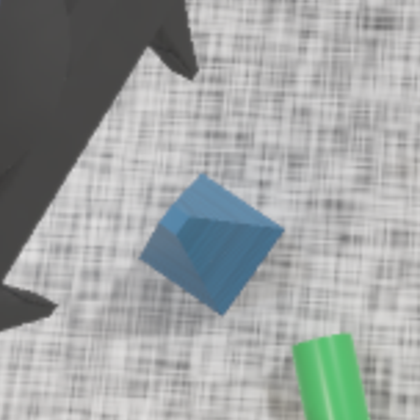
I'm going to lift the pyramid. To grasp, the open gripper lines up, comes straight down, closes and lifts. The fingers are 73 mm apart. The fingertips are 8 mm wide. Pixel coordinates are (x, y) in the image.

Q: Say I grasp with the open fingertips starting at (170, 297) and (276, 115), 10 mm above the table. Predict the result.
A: It's held firmly, and lifts cleanly.
